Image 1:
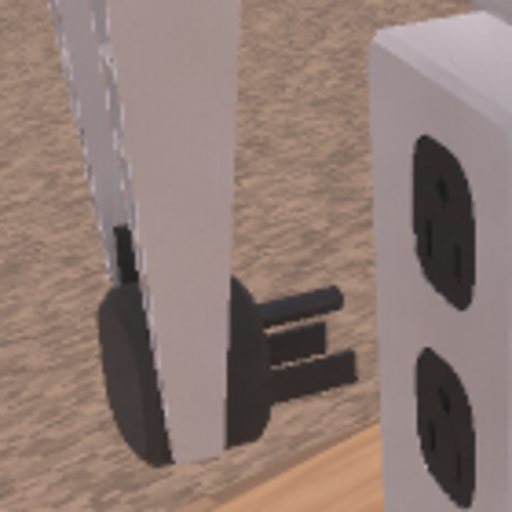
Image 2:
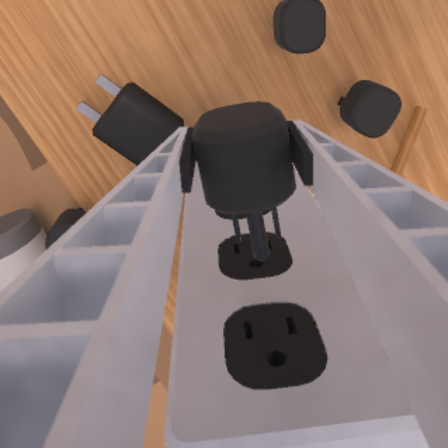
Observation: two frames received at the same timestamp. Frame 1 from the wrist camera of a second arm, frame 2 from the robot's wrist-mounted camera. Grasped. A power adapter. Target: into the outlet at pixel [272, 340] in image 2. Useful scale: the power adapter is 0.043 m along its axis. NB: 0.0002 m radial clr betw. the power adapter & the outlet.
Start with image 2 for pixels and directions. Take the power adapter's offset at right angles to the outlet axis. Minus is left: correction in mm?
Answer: 1 mm
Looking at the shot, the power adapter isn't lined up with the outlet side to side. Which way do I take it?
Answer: Right
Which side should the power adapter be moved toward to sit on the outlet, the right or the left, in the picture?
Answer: right
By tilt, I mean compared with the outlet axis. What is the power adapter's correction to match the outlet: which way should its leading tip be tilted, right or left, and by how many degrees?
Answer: Left, 4 degrees
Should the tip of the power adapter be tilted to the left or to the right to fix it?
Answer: The tip should be tilted to the left.
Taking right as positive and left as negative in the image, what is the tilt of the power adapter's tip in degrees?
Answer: 4°
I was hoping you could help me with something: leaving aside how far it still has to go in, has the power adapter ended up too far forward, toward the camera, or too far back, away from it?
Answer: back
